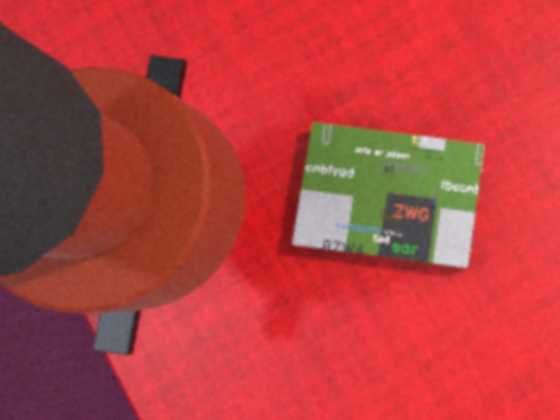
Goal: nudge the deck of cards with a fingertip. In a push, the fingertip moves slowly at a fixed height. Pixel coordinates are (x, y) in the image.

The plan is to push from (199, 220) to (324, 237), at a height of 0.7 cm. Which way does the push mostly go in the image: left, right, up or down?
right

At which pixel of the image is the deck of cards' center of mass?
(391, 195)

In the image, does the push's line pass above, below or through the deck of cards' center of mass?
Below it

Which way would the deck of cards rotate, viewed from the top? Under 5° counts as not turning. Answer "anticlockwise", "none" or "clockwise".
anticlockwise
